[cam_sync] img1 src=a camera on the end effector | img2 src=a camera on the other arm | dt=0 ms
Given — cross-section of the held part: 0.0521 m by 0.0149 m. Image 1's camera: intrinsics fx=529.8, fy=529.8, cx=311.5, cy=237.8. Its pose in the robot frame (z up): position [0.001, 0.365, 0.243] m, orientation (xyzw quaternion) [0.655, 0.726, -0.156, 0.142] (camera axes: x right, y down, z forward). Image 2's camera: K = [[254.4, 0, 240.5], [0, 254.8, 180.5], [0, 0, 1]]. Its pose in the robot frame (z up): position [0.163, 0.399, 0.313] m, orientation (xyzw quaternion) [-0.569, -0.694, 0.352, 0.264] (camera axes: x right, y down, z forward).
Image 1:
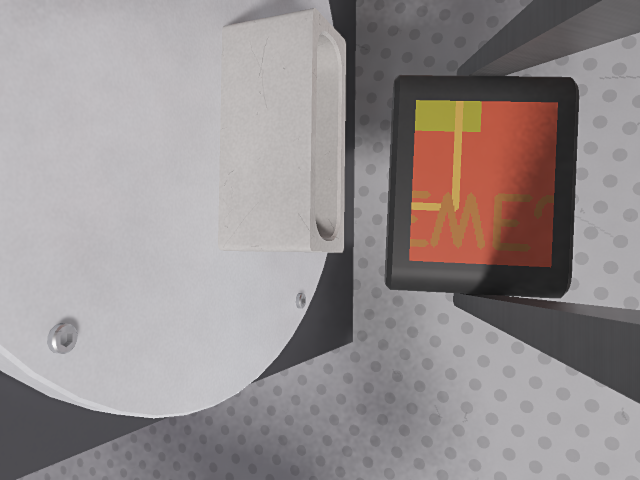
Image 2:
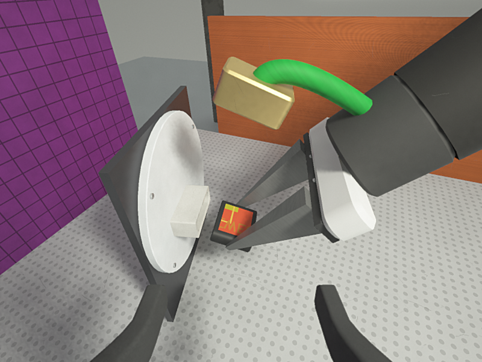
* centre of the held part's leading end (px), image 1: (389, 183)
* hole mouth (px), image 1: (329, 137)
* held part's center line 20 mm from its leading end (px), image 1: (472, 186)
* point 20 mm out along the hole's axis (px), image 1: (404, 130)
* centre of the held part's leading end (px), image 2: (216, 218)
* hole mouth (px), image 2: (203, 210)
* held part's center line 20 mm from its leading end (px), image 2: (234, 224)
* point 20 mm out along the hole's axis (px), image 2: (221, 211)
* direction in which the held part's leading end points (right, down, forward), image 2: [-0.95, -0.31, -0.06]
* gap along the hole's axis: 16.8 mm
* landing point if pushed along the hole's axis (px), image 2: (200, 218)
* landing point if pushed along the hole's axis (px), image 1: (326, 186)
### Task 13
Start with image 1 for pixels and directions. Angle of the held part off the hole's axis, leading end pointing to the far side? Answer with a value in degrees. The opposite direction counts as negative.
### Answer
-18
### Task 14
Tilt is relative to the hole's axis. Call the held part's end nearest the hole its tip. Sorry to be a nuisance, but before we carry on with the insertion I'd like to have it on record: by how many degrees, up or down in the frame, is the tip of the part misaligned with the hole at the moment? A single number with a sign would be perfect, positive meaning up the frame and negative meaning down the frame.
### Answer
+5°
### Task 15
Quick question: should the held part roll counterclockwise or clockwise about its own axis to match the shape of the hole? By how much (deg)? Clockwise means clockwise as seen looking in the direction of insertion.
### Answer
1 degree clockwise
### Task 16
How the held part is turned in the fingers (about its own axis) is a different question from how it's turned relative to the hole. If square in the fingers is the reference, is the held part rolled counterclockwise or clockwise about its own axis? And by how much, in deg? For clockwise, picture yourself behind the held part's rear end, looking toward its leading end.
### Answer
0 degrees
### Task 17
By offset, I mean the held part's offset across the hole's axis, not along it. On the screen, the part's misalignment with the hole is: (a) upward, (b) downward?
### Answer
(b) downward
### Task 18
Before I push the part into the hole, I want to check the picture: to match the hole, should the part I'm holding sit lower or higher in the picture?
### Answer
higher
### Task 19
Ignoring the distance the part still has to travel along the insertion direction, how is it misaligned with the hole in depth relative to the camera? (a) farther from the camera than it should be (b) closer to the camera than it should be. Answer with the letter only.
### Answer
b
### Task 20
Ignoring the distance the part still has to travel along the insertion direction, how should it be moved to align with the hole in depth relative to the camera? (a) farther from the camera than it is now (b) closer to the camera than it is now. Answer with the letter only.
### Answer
a
